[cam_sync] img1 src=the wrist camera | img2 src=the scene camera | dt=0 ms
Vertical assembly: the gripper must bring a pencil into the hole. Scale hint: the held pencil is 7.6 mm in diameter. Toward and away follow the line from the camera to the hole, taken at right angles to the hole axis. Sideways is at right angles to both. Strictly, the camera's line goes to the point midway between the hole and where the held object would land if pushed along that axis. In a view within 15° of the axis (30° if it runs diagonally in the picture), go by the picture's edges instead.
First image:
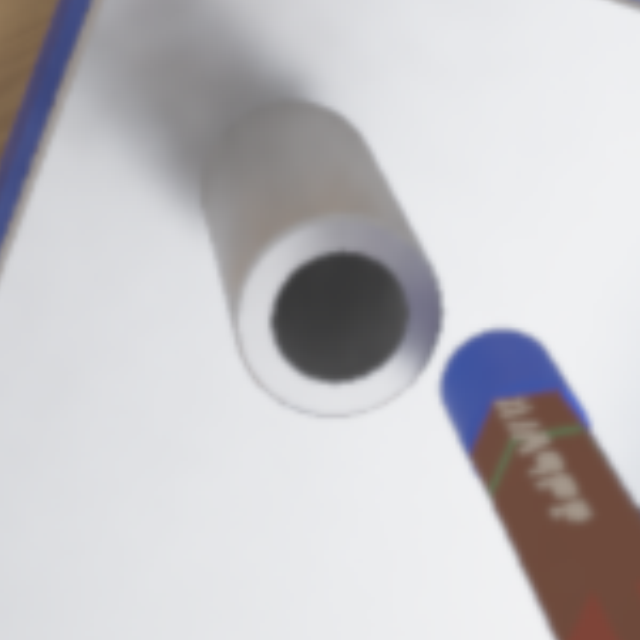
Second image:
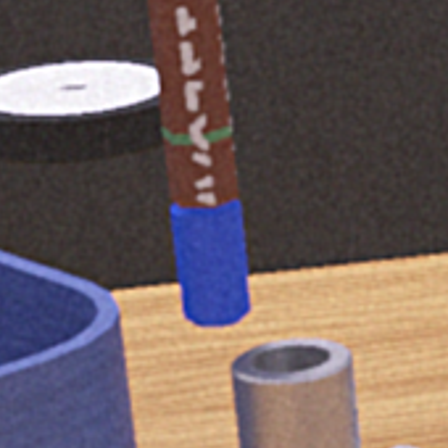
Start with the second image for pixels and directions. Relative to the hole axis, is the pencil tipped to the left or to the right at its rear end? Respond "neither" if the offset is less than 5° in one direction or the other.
neither
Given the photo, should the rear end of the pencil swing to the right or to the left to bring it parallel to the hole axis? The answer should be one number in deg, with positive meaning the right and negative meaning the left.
0
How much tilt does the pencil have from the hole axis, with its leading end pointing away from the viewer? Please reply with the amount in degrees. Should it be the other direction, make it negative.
0
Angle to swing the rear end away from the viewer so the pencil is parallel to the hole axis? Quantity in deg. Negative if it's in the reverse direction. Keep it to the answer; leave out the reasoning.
0
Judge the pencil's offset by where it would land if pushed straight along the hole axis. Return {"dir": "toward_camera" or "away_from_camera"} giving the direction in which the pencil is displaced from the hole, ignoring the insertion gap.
{"dir": "away_from_camera"}
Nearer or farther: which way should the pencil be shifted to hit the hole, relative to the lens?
Nearer
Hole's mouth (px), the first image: [339, 318]
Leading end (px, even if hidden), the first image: [496, 380]
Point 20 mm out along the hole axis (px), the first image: [371, 402]
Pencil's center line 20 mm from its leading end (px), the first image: [545, 472]
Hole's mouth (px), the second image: [291, 358]
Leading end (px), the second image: [218, 319]
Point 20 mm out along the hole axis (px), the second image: [274, 195]
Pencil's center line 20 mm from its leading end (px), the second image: [200, 157]
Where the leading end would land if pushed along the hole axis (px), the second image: [220, 344]
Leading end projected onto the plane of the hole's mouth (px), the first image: [489, 367]
